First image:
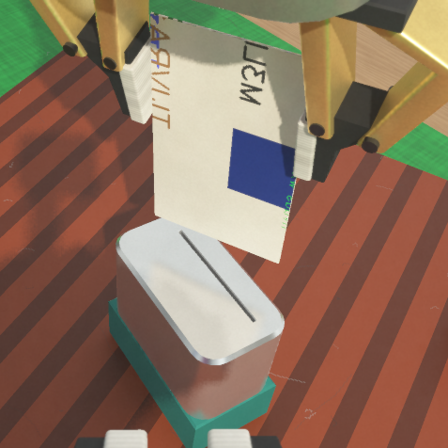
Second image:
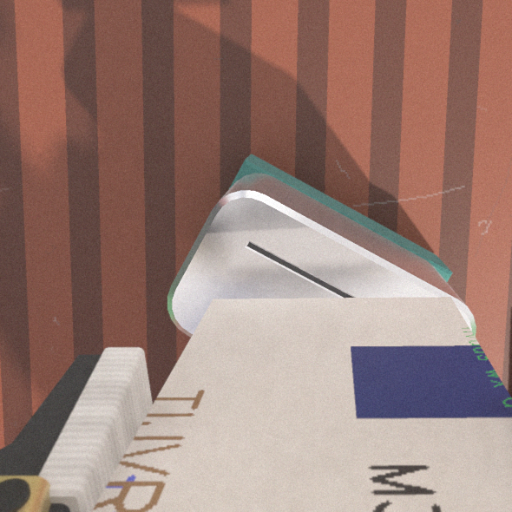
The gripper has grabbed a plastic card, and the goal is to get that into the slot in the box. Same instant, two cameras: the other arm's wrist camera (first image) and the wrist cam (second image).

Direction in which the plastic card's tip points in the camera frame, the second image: [0.01, -0.17, 0.99]
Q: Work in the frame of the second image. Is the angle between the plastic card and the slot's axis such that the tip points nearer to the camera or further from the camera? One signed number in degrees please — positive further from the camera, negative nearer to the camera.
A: -1
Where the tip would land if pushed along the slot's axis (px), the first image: (211, 264)
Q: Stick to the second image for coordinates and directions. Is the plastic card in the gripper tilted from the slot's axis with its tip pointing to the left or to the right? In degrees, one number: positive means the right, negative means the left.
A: 3
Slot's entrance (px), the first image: (215, 273)
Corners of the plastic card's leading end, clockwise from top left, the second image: (219, 298), (444, 296), (444, 300), (219, 302)
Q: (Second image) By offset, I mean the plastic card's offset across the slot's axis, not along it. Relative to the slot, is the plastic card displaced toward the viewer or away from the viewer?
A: Toward the viewer
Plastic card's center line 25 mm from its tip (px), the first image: (219, 191)
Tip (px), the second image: (331, 299)
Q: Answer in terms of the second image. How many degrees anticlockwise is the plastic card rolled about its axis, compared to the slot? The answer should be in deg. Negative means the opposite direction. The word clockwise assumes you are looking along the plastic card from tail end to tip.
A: 30
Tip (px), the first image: (215, 238)
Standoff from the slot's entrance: 15.6 mm
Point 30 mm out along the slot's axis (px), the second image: (352, 337)
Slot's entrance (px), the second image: (343, 294)
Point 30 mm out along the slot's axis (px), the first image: (223, 221)
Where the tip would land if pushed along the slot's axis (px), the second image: (328, 281)
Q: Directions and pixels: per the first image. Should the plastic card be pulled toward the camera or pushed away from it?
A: pulled
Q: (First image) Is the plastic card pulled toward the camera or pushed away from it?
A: pushed
